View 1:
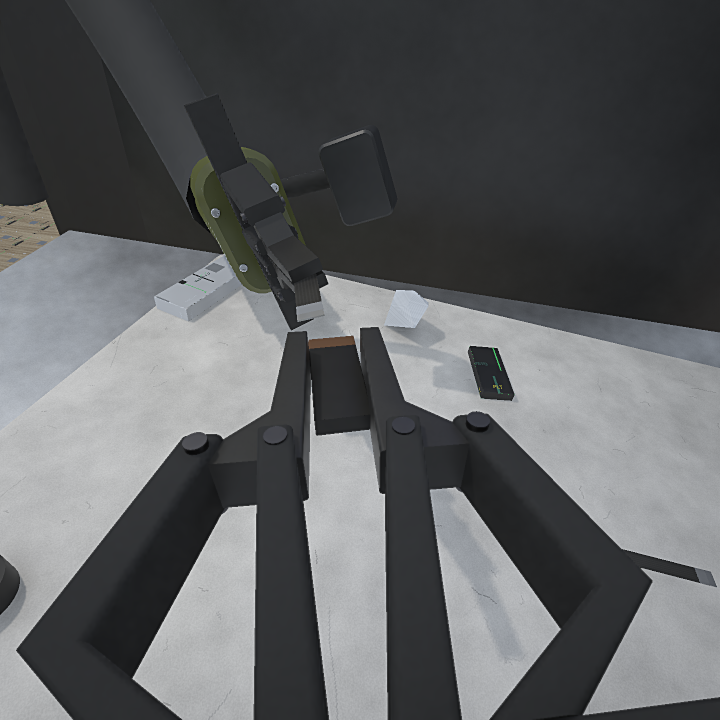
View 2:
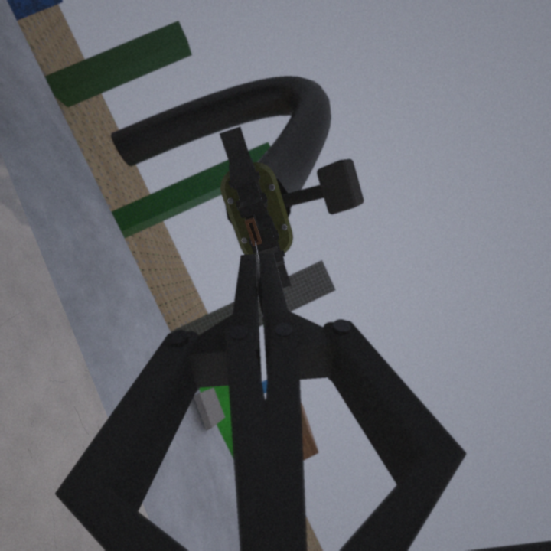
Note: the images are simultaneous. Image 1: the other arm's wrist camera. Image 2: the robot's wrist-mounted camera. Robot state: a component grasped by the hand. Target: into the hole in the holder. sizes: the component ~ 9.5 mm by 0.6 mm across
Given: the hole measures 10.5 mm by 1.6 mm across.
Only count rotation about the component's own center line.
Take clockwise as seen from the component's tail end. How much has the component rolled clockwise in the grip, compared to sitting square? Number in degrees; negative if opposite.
-7

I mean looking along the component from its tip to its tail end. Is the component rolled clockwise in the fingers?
yes
